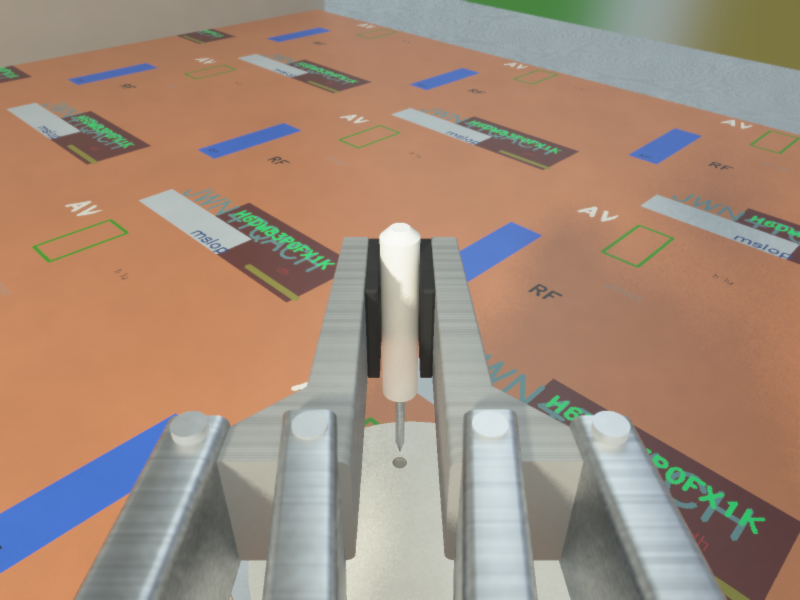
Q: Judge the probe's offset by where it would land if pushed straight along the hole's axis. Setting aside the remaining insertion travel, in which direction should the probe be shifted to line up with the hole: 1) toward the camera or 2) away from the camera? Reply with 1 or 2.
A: 1
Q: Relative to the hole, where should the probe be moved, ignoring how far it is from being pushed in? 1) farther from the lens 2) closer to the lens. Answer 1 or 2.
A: 2
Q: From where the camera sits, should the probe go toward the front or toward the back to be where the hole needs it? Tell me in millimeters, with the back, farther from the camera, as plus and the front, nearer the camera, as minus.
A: -1.5 mm
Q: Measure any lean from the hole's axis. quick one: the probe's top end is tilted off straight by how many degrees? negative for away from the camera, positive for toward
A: -2°
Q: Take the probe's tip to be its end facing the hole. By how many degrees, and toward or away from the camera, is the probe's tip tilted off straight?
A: 2 degrees, toward the camera.
